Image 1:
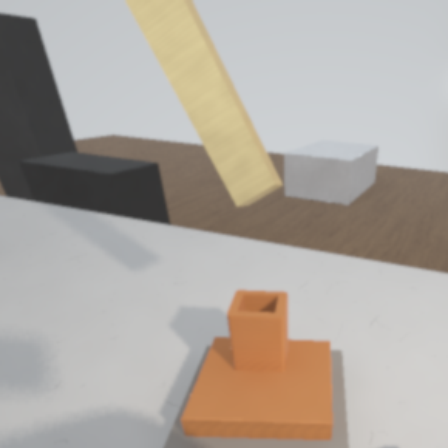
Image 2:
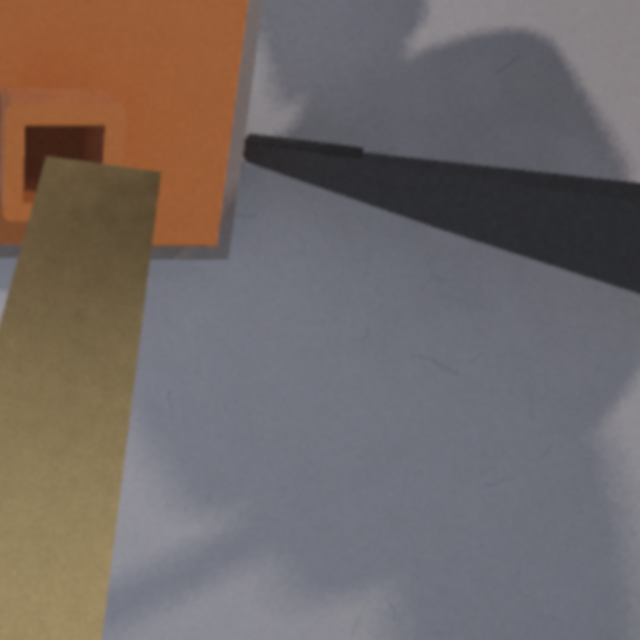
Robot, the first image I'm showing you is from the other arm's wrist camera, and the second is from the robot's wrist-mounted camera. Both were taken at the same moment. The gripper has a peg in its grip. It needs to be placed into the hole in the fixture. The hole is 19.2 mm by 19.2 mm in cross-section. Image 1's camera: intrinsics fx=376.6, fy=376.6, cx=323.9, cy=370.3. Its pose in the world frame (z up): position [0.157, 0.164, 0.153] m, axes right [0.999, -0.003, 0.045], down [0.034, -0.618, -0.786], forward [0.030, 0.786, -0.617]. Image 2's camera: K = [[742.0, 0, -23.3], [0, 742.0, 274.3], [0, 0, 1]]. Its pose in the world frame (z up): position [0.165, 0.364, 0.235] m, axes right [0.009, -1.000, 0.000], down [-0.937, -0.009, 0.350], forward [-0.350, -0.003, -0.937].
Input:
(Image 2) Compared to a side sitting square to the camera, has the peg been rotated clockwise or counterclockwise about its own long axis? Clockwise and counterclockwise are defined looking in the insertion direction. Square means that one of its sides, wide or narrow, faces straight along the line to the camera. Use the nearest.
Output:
Counterclockwise

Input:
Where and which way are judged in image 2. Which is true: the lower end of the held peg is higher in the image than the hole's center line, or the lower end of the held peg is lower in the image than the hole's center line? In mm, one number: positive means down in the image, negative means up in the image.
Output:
-4.2

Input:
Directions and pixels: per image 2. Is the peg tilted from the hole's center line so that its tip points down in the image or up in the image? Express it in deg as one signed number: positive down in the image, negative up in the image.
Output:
-29

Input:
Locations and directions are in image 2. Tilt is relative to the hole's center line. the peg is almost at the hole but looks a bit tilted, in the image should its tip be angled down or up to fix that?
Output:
its tip should be angled down.

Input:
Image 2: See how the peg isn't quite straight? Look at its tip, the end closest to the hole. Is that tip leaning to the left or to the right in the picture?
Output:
Right

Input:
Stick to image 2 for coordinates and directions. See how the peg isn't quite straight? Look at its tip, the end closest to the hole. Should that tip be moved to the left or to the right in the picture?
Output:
Left
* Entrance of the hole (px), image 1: (258, 302)
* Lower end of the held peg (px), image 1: (260, 195)
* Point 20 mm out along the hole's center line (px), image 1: (256, 266)
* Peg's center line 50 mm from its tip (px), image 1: (196, 70)
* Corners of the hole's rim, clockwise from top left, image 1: (243, 293), (278, 295), (275, 312), (237, 311)
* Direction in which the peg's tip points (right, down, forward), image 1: [0.45, 0.82, 0.35]
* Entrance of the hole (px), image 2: (63, 164)
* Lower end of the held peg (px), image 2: (97, 205)
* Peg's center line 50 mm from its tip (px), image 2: (45, 466)
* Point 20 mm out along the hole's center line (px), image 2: (73, 184)
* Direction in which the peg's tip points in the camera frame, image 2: [0.24, -0.75, 0.62]
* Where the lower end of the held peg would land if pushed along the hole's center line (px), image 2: (64, 147)
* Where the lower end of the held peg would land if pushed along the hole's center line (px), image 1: (266, 303)

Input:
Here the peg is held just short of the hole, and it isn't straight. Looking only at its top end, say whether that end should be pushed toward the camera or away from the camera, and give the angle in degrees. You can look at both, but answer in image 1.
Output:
Toward the camera, 20°

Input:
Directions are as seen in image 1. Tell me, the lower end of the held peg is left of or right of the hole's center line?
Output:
Right
